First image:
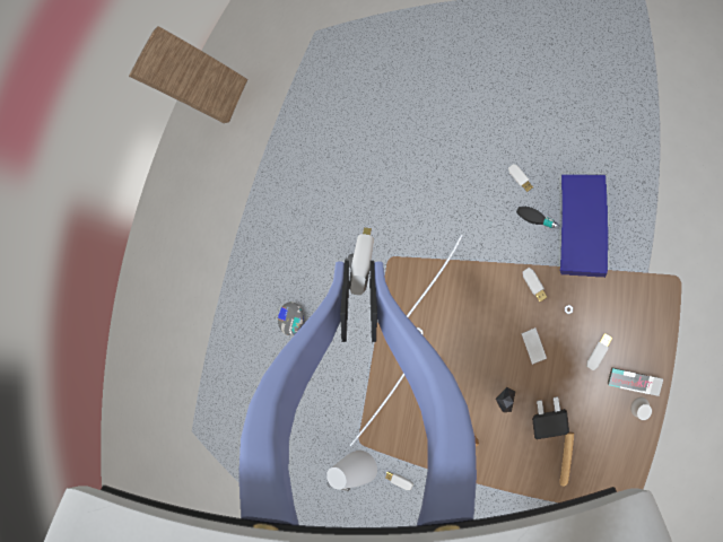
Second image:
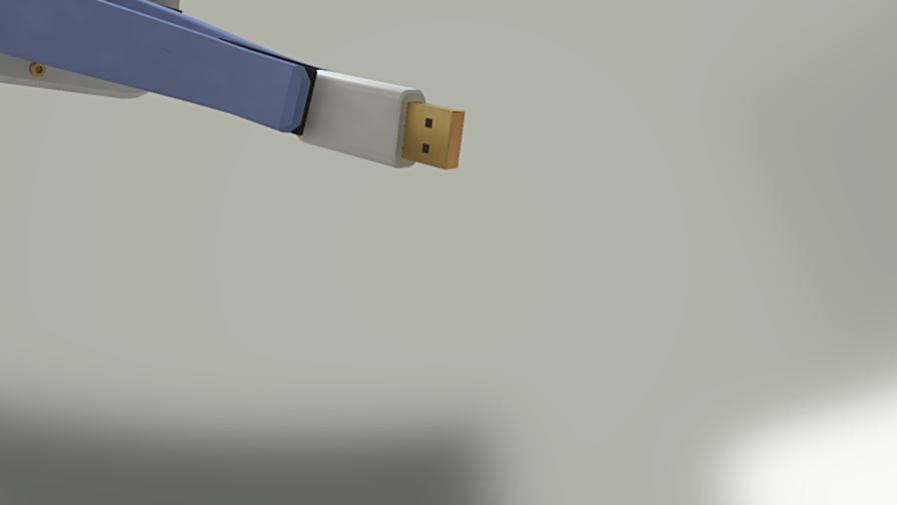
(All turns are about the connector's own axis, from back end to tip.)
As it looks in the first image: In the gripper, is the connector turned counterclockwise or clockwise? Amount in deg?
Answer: 7° clockwise
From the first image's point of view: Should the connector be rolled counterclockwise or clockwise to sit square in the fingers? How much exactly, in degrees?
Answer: 7° counterclockwise
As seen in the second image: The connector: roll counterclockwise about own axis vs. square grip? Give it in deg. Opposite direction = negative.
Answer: 7
